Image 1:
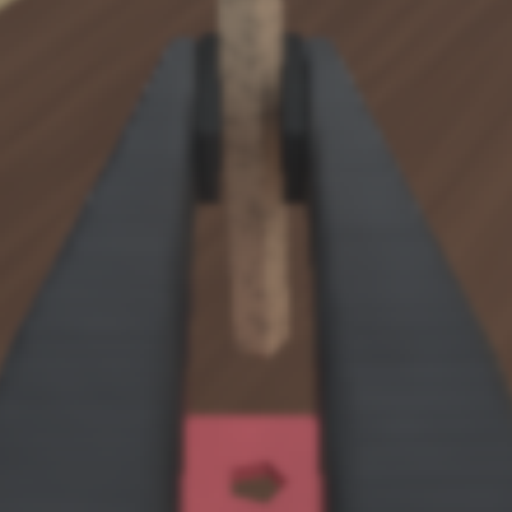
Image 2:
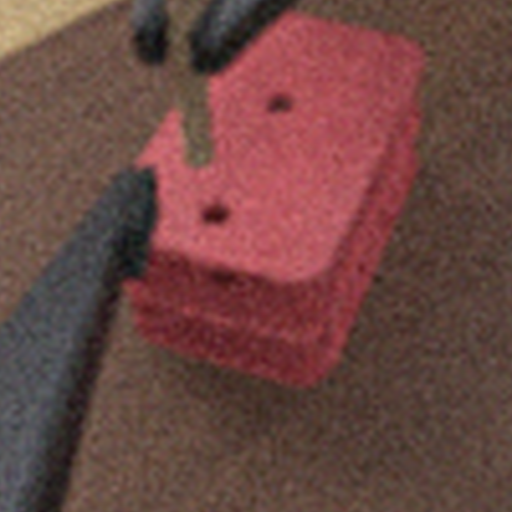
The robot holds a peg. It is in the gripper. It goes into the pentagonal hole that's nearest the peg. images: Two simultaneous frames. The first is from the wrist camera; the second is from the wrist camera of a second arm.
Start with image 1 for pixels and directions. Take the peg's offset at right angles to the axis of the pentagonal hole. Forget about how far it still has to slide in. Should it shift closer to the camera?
Yes
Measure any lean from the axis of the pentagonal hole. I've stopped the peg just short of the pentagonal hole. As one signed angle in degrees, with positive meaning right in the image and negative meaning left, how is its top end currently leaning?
-2°
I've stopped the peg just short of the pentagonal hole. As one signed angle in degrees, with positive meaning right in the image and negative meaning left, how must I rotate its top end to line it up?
2°
